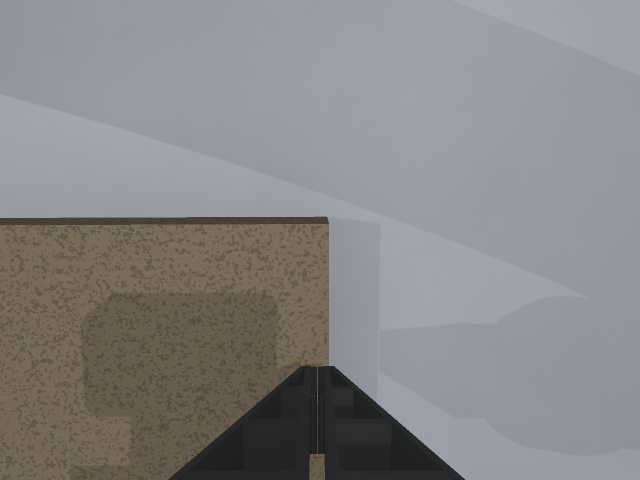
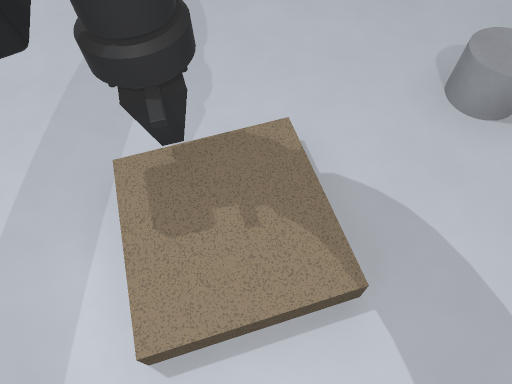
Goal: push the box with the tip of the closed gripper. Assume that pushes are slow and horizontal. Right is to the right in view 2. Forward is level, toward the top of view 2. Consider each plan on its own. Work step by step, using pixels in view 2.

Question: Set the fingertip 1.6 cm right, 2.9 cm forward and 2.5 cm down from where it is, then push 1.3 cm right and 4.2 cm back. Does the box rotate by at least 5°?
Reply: Center of mass: (228, 224)
Path: (200, 131) to (212, 170)
The line of the push goes through the center of mass.
That leaves almost no lever to turn it.
Answer: No

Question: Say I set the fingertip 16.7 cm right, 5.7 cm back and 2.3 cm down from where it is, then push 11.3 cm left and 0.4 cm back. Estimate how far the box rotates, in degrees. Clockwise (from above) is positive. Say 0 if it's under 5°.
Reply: Center of mass: (228, 224)
Path: (397, 216) to (242, 222)
The line of the push goes through the center of mass.
That leaves almost no lever to turn it.
Answer: 0

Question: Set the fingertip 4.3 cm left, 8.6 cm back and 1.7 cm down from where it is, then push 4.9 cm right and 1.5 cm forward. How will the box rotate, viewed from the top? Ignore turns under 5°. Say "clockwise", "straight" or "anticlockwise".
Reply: Center of mass: (228, 224)
Path: (99, 253) to (172, 232)
Looking along the push, its line passes 0.1 cm left of the center of mass.
That leaves almost no lever to turn it.
Answer: straight
